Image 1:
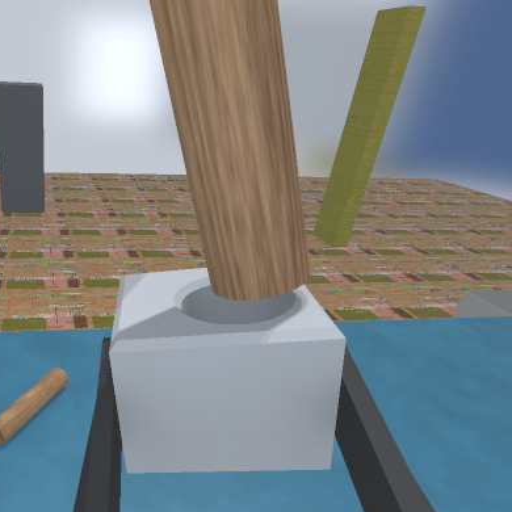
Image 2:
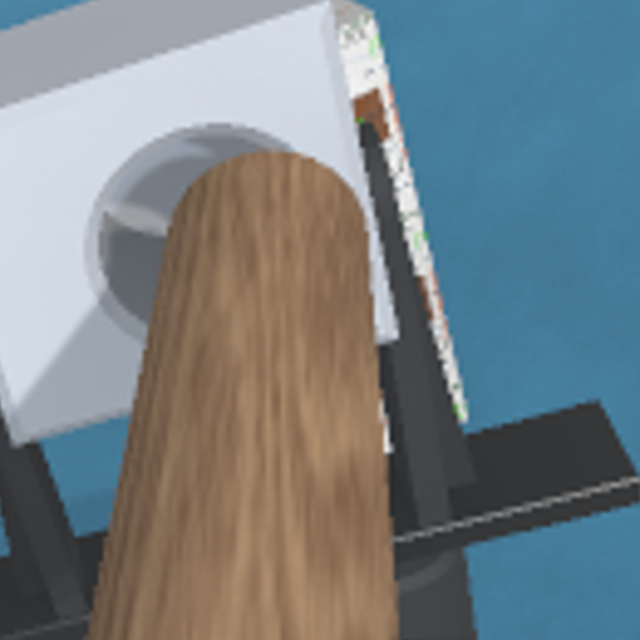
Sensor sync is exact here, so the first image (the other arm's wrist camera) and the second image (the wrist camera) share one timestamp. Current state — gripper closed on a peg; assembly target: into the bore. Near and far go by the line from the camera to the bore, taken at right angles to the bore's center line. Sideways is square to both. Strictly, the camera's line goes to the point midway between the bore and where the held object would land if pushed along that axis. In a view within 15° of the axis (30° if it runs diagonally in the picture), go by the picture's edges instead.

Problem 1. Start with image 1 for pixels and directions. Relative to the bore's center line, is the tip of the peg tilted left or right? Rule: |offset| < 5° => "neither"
right
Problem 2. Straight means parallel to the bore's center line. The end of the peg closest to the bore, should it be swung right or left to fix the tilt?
It should be swung left.
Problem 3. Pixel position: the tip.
x=259, y=279
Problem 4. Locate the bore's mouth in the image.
x=232, y=296
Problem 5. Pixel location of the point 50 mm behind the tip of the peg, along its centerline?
x=224, y=78
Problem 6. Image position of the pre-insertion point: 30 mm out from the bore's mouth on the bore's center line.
x=231, y=186
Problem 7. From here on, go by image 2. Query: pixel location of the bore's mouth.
x=207, y=244
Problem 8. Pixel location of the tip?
x=265, y=246
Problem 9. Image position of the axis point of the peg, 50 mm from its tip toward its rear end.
x=254, y=423
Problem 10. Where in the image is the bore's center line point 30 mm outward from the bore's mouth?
x=237, y=335
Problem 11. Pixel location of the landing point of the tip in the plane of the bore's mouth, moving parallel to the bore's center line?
x=260, y=232
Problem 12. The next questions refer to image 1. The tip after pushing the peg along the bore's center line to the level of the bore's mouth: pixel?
x=258, y=295
